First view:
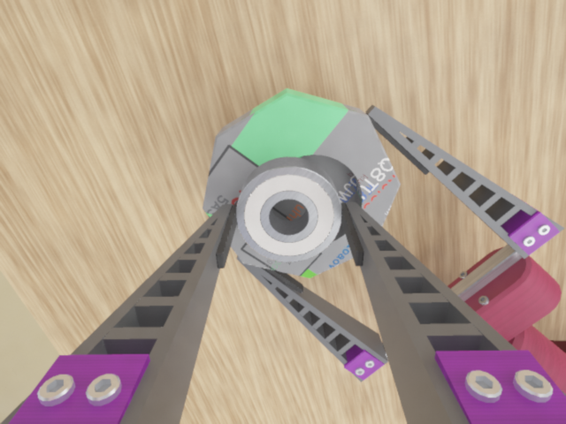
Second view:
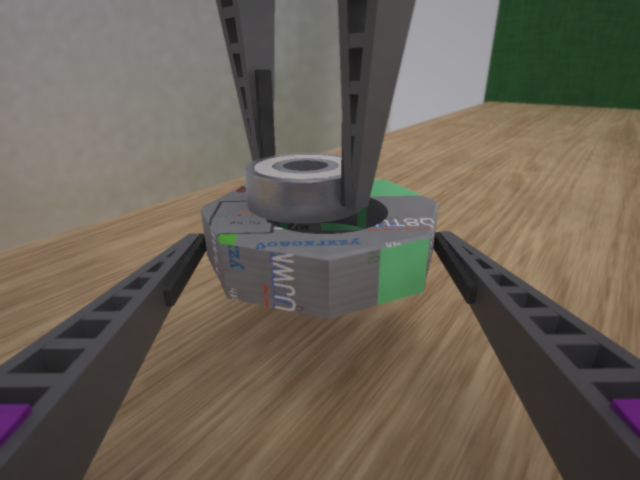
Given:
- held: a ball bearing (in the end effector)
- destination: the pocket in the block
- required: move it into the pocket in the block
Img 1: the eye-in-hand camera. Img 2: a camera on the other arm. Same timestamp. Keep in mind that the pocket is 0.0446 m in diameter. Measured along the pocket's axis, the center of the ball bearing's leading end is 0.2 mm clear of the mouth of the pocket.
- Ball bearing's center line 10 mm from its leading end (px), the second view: [305, 176]
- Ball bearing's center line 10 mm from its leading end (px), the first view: [288, 213]

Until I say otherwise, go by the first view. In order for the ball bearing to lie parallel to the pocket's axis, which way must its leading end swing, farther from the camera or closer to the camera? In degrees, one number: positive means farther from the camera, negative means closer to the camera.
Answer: 0
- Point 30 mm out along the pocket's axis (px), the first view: [318, 235]
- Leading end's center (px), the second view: [306, 202]
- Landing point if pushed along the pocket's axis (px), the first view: [288, 203]
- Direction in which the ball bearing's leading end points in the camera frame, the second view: [0.01, 0.91, 0.40]
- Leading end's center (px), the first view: [288, 204]

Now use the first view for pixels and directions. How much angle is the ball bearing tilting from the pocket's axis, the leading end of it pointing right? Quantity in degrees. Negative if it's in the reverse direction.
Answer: 0
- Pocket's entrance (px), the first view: [312, 203]
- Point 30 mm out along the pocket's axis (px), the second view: [325, 122]
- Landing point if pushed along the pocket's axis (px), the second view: [306, 202]
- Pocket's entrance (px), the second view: [325, 209]

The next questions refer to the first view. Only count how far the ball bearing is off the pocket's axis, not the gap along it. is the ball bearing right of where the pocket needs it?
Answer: no

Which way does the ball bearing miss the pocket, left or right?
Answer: left
